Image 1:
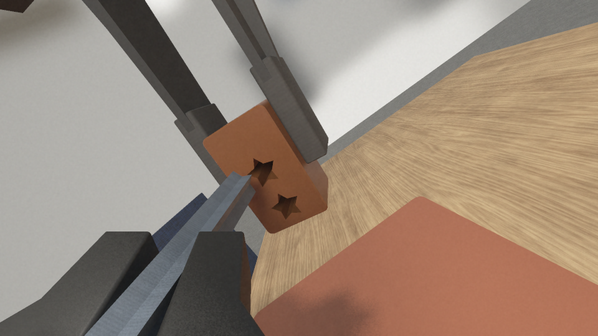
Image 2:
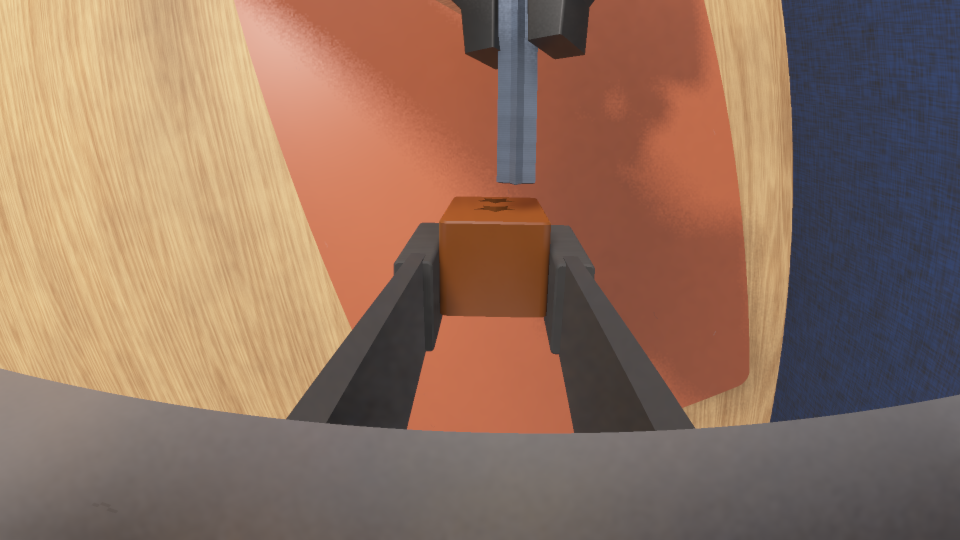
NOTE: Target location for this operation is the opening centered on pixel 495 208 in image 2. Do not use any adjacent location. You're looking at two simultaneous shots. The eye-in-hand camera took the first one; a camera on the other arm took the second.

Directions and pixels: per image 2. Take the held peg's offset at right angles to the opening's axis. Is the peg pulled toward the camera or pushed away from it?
pulled
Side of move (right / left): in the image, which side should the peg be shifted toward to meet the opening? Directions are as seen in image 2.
Left
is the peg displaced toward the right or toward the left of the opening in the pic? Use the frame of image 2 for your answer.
toward the right
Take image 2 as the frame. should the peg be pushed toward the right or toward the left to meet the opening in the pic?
toward the left
